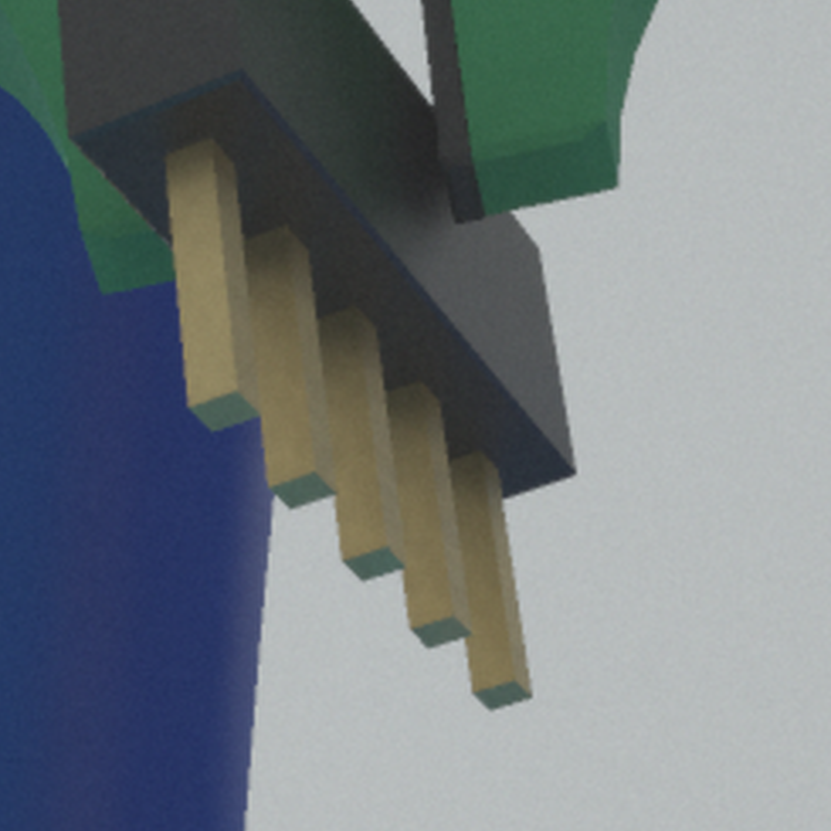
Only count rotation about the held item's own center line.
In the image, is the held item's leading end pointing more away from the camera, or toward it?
toward

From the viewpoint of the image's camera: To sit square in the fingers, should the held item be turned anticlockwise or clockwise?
clockwise
